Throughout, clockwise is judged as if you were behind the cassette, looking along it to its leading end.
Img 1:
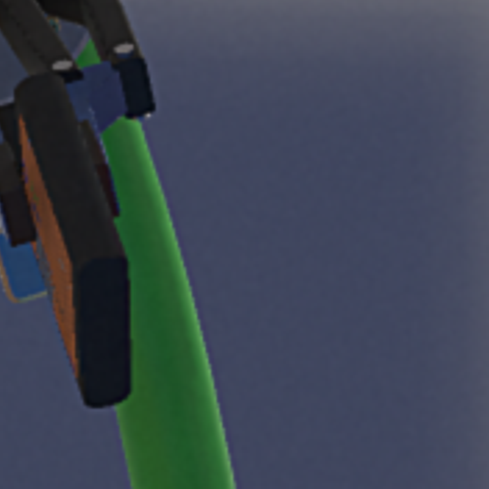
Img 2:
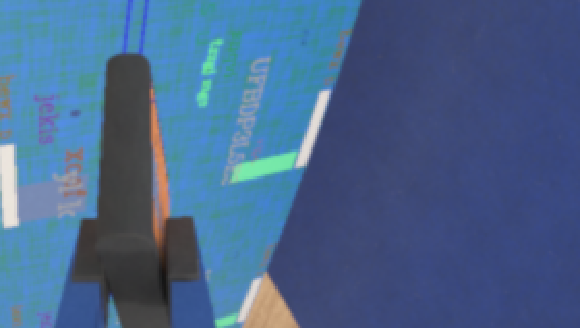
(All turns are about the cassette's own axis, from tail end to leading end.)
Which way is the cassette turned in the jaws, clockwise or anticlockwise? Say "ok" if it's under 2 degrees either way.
Anticlockwise
